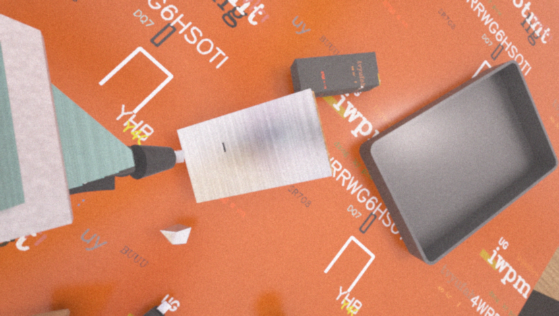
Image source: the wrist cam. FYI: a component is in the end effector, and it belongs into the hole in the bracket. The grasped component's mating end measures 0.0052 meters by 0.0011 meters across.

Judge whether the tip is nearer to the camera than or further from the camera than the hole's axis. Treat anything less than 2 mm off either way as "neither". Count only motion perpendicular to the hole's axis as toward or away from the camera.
Further

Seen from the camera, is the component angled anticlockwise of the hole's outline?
No

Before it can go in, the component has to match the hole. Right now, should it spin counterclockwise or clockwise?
counterclockwise

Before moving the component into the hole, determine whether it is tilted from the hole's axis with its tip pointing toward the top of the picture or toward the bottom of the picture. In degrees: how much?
Down, 2°

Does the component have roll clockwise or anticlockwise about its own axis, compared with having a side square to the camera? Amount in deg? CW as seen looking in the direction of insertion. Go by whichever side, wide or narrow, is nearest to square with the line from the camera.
Hard to tell from this view: probably between 26° clockwise and 3° anticlockwise. I'd look again from closer, or from another side.

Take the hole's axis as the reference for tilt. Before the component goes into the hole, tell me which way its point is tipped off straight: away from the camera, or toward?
Toward

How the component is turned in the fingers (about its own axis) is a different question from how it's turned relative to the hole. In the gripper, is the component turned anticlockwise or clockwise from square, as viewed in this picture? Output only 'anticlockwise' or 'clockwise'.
clockwise
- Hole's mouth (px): (223, 147)
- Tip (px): (183, 156)
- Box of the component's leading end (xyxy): [182, 150, 184, 161]
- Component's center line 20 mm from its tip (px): (136, 162)
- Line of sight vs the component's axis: 46°
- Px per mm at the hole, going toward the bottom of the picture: 1.8
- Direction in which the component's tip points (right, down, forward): [0.34, -0.08, 0.94]
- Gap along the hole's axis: 29.1 mm
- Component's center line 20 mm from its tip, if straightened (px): (142, 162)
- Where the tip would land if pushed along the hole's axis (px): (218, 150)
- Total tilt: 7°
